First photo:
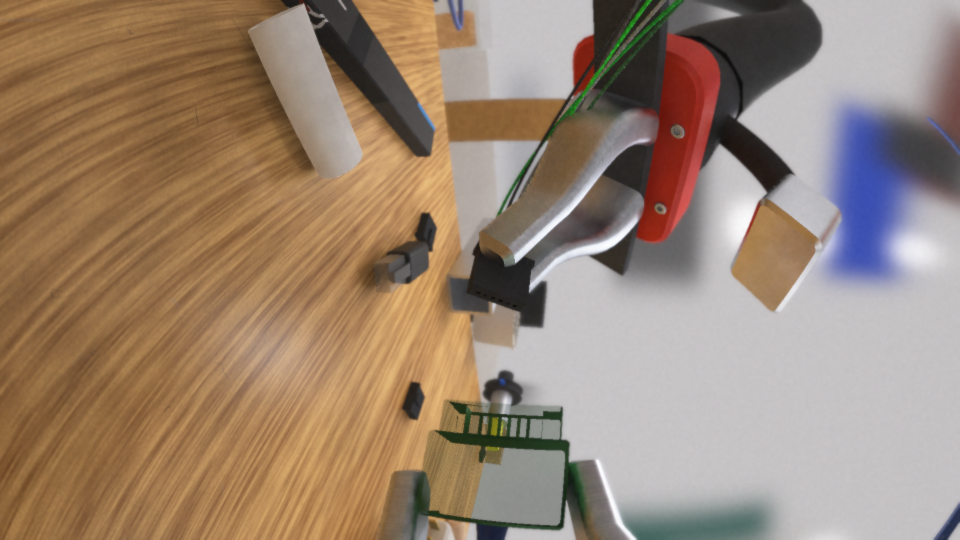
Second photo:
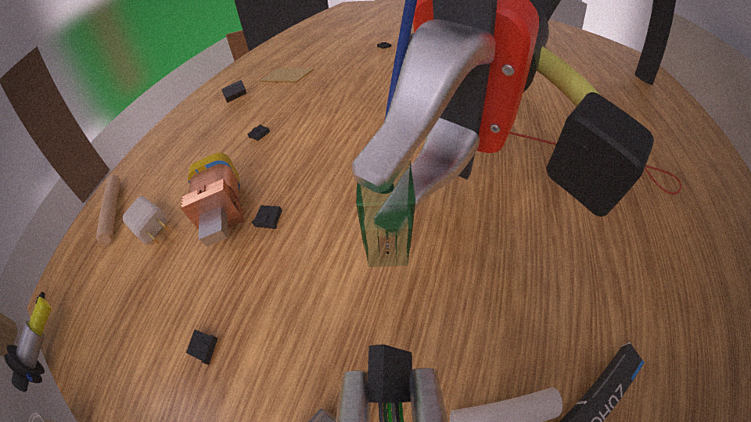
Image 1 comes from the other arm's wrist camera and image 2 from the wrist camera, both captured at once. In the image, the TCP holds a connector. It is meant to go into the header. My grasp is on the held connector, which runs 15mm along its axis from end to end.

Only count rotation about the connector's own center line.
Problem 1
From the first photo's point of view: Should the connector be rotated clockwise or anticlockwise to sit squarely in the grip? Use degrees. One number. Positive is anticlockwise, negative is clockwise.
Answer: 30.9
